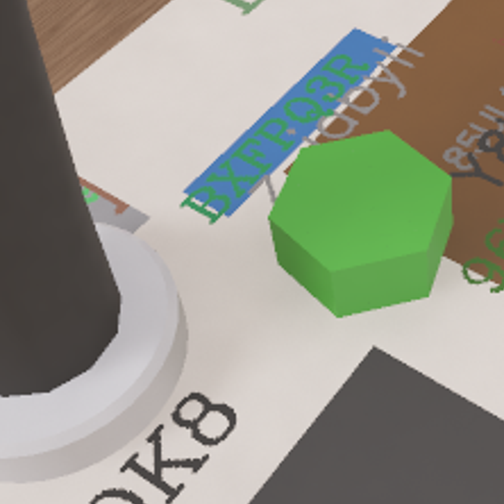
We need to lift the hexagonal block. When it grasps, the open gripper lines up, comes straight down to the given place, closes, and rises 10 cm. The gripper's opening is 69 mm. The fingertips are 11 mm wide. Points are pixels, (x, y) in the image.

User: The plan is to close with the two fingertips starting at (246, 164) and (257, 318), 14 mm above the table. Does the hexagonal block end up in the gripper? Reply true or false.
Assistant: false
